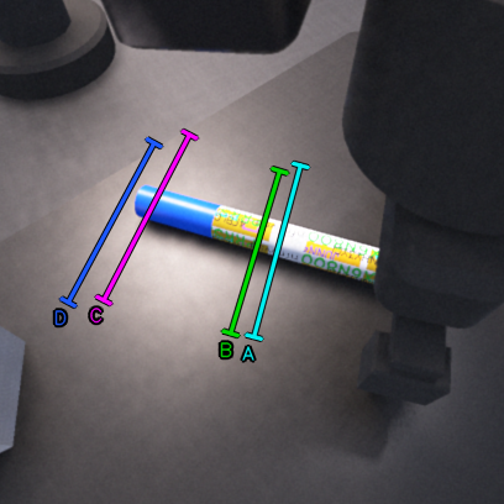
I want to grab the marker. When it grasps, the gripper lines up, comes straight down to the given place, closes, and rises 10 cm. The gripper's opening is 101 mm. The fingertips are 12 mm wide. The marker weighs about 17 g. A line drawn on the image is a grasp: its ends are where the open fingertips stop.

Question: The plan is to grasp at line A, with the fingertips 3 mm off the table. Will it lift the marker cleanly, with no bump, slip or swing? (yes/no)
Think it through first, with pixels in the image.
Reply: Open fingertips: (254, 336) and (300, 165)
Way in: clear.
The fingers overlap it by 13 mm from their tips.
Width at the pads: 16 mm
Once gripped, the pads press on it head-on.
Weight: about 17 g
Center of mass: (275, 238), 2 mm horizontally from the middle of where it's gripped
The pads can hold that.
Answer: yes
